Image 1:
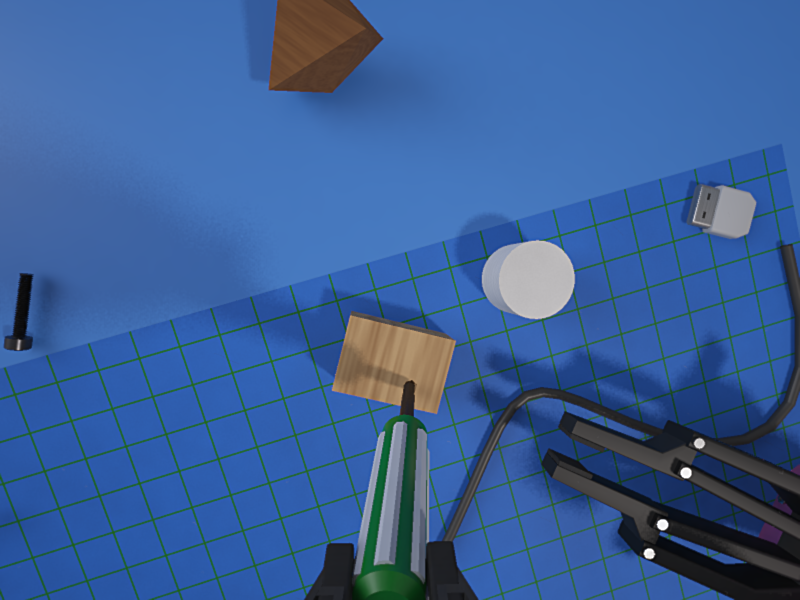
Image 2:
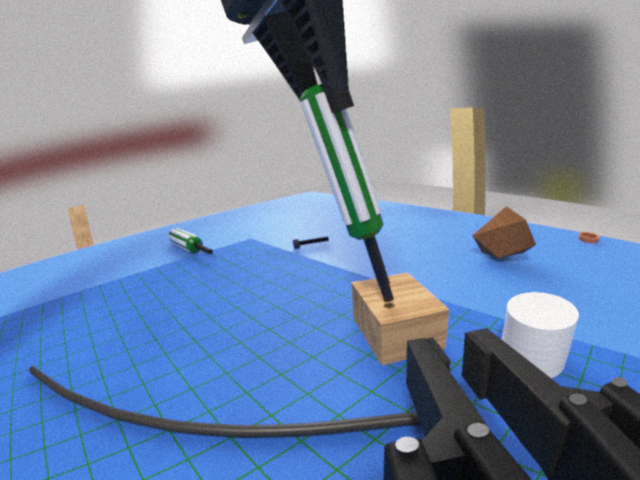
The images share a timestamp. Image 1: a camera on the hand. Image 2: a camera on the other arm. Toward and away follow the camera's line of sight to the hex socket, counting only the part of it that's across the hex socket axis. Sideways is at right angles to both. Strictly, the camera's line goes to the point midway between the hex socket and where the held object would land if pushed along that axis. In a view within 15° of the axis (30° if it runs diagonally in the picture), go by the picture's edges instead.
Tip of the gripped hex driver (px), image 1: x=409, y=387
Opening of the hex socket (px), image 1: x=410, y=386
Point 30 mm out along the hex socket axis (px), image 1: x=418, y=404
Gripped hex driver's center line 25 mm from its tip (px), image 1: x=406, y=412
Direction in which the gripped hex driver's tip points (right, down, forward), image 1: [0.07, -0.29, 0.96]
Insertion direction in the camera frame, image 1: [-0.09, -0.08, 0.99]
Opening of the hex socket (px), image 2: x=389, y=305
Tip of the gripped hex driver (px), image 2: x=389, y=299
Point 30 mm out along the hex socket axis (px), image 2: x=388, y=255
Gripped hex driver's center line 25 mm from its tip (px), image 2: x=376, y=259
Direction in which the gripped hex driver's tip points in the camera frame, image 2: [0.34, 0.91, 0.22]
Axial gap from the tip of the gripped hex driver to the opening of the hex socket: 3.3 mm
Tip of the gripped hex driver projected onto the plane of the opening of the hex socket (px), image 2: x=389, y=304
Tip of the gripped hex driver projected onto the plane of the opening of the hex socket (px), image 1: x=408, y=385
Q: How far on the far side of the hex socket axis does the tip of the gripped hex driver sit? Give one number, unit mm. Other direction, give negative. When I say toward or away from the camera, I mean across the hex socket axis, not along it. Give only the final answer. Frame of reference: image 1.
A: -0.8
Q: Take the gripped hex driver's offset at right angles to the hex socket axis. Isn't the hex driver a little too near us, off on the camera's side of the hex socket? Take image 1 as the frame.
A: Yes
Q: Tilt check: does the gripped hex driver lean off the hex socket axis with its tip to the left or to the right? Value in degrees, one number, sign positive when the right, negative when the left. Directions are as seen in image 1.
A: 13
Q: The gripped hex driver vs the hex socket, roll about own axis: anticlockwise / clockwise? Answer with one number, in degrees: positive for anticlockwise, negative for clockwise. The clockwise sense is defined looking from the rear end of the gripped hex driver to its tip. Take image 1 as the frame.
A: 15
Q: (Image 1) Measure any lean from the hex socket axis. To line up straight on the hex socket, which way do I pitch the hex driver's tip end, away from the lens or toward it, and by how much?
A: Away from the lens, 8°
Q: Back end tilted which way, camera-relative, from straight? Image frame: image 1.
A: Away from the camera.
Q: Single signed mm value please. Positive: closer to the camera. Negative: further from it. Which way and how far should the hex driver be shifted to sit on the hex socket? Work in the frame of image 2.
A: 1.1
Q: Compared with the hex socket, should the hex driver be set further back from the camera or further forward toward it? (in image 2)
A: Further forward
